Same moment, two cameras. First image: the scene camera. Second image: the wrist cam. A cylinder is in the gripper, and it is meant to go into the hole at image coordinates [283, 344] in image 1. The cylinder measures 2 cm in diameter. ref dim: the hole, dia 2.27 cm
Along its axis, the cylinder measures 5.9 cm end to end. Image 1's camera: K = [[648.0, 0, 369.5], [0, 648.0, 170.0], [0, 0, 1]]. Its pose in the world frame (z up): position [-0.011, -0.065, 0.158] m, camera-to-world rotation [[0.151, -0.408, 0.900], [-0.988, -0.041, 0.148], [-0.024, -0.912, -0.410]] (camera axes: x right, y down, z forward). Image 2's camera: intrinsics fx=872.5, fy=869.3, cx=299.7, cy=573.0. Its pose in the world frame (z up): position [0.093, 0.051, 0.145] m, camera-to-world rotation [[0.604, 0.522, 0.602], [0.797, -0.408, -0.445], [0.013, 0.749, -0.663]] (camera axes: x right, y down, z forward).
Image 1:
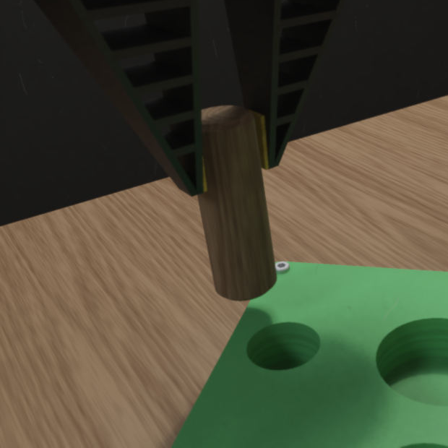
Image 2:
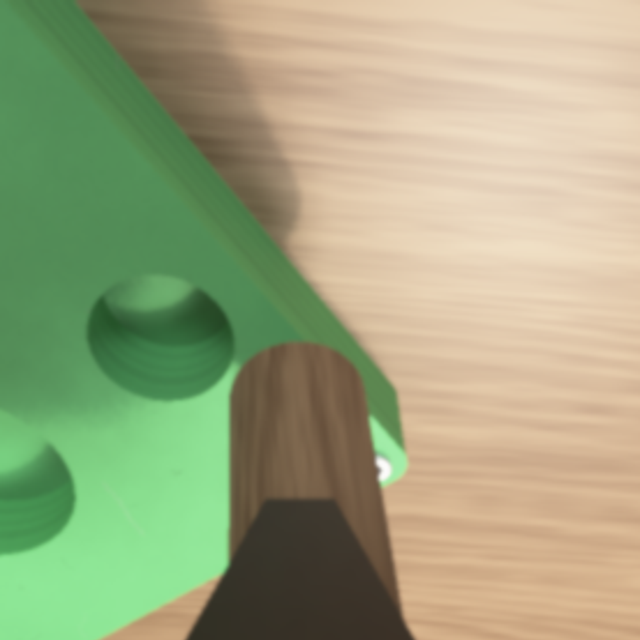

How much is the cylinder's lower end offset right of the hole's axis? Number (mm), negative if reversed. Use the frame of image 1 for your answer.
-9.4

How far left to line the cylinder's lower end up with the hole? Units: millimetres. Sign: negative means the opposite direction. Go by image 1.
-9.4

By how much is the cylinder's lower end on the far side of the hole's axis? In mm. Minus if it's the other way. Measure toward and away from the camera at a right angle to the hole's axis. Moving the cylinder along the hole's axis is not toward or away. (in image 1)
18.7

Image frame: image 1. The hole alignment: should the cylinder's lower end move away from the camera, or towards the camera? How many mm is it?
18.7 mm towards

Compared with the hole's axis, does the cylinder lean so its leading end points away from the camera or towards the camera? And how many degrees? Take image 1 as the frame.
1° towards

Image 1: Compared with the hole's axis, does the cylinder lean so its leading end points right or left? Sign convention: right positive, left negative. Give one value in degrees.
2

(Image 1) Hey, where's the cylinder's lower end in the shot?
(246, 286)

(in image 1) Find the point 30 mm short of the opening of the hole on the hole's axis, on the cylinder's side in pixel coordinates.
(275, 261)

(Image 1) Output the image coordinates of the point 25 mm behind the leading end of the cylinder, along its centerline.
(235, 217)

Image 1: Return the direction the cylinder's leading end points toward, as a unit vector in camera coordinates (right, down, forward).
[0.06, 0.92, 0.40]

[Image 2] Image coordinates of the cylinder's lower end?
(296, 393)

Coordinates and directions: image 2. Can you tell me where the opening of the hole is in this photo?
(161, 342)

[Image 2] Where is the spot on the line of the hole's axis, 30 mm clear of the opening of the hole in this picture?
(140, 472)

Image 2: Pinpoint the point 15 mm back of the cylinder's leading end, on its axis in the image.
(302, 458)

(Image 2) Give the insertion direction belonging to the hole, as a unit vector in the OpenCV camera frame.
[-0.01, -0.75, 0.66]

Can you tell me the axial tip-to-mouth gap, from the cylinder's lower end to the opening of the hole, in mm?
10.7

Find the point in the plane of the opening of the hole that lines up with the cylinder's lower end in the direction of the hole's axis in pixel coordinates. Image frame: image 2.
(296, 351)

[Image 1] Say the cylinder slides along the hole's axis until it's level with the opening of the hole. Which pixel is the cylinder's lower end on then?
(250, 313)
